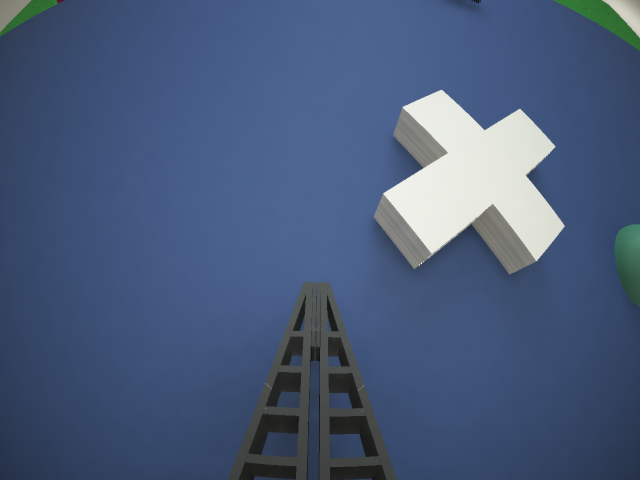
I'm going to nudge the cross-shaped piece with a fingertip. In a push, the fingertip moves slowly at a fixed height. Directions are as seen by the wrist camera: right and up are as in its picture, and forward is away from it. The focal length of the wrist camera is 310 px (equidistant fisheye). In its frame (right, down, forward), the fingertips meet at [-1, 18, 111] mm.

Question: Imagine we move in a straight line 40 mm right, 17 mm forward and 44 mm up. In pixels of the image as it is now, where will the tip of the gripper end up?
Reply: [410, 180]

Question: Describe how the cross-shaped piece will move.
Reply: It slides, and turns clockwise by about 10° (seen from above).

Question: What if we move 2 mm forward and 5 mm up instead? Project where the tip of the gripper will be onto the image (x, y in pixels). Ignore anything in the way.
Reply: [316, 275]

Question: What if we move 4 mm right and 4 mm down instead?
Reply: [329, 301]

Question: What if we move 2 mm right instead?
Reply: [321, 290]
